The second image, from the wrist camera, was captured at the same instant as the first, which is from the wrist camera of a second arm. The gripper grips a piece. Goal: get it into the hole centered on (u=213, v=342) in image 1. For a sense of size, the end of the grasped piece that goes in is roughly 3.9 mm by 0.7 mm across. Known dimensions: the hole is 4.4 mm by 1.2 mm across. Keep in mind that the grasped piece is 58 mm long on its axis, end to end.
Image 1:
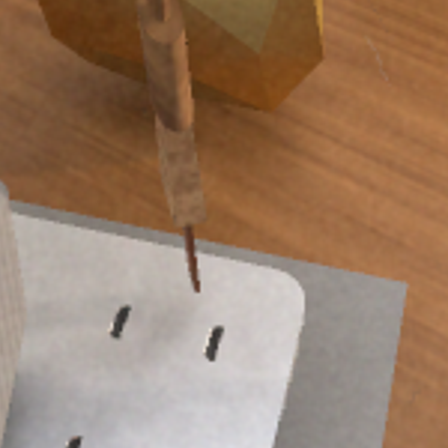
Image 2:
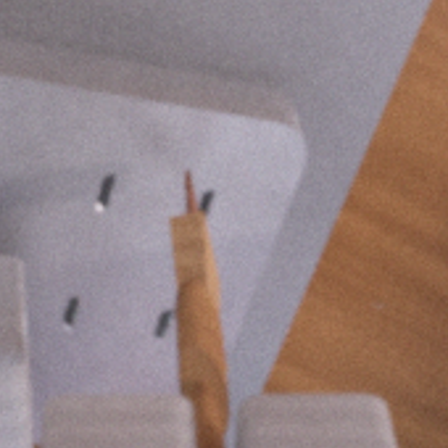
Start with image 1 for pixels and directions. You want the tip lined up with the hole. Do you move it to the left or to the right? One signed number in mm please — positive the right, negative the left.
2.2
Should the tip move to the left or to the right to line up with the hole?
right
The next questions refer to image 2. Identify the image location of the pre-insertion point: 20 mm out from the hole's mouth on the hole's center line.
[231, 332]
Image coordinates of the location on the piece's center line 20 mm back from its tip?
[197, 291]
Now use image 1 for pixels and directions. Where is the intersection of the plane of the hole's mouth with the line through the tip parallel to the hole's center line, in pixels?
[194, 300]
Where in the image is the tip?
[194, 283]
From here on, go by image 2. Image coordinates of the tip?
[189, 182]
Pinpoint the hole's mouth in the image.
[204, 207]
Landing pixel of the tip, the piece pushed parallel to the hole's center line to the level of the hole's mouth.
[186, 164]
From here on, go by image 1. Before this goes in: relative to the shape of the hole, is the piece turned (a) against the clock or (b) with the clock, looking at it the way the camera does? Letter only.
a
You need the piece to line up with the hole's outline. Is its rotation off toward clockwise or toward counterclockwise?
It's off toward counterclockwise.
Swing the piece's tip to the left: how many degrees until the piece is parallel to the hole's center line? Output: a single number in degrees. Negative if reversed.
5
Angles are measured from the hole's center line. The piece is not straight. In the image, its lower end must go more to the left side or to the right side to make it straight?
left
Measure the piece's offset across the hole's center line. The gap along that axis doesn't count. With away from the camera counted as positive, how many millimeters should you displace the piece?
-5.6 mm
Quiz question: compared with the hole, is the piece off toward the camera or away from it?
Away from it
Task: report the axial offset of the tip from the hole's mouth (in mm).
3.2
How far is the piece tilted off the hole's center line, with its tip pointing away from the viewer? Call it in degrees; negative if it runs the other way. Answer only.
-7
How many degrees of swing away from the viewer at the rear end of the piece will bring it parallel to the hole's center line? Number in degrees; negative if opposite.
-7
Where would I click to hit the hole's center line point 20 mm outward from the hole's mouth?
[217, 228]
